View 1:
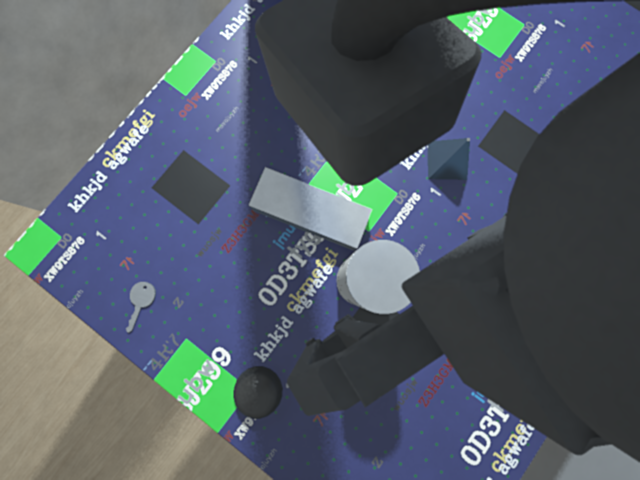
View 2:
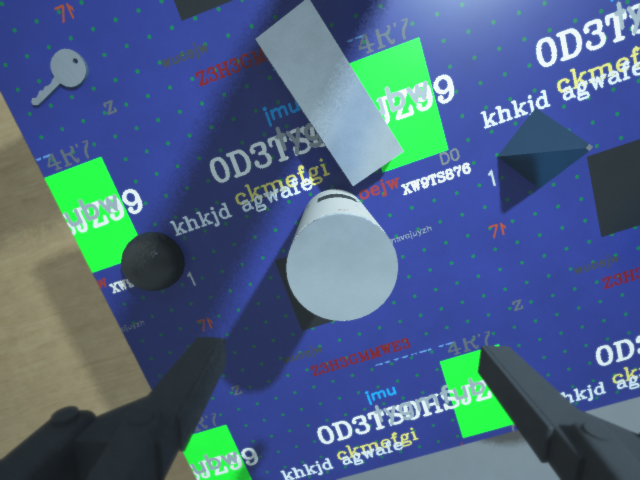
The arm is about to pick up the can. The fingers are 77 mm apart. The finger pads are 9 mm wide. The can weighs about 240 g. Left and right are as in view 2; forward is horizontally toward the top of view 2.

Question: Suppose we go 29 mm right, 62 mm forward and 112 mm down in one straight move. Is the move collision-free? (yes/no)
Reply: yes
